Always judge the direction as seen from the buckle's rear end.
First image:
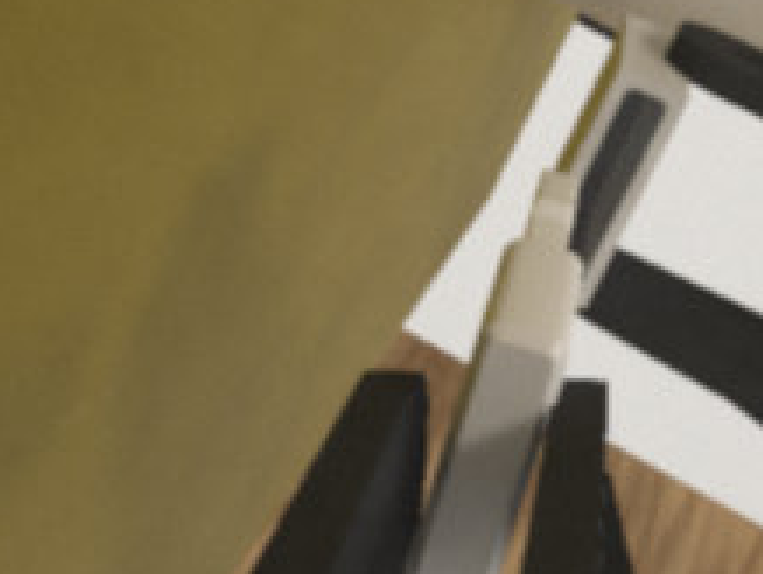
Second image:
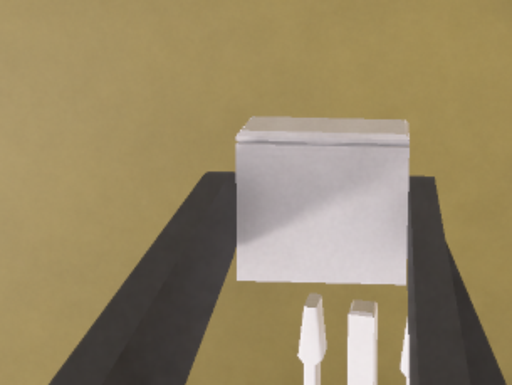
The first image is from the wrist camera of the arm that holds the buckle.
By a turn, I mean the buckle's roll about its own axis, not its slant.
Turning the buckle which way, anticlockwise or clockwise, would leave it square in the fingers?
Anticlockwise
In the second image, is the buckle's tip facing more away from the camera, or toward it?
Toward
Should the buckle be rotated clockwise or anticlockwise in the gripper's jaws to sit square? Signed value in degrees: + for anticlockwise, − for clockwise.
15
